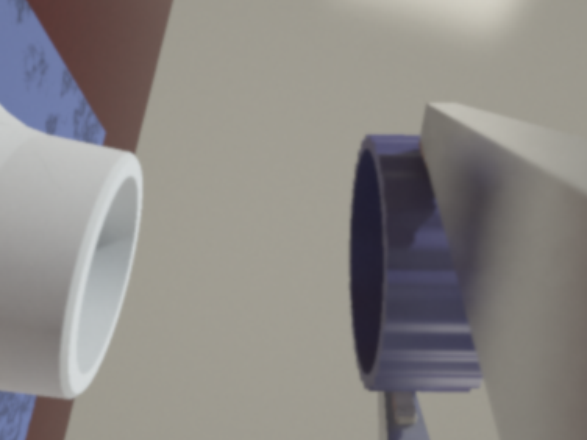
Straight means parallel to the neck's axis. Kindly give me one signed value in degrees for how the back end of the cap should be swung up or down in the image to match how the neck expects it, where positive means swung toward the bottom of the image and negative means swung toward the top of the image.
+10°
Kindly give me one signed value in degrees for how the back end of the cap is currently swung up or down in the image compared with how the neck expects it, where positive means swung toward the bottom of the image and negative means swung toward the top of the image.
-10°
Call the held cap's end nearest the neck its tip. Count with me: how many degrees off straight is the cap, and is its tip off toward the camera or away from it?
11 degrees, away from the camera.
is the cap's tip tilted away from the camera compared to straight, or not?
yes
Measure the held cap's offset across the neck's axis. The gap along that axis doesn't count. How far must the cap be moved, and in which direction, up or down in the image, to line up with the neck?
11 mm down
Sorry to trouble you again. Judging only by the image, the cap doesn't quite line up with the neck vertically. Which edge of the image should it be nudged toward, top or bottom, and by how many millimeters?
Bottom, 11 mm
